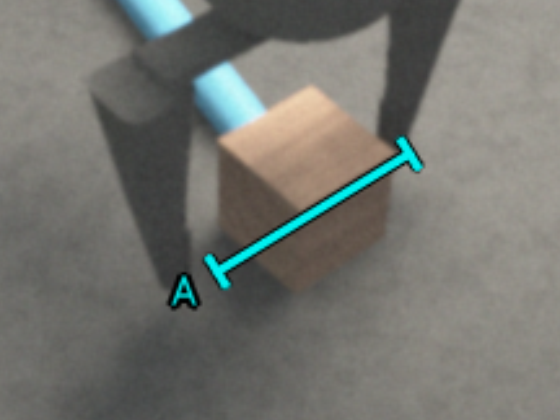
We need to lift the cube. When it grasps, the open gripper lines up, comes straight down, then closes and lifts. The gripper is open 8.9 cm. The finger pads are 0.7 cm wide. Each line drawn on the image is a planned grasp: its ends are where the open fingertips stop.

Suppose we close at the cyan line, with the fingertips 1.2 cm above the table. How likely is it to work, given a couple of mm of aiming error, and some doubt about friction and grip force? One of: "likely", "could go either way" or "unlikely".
likely
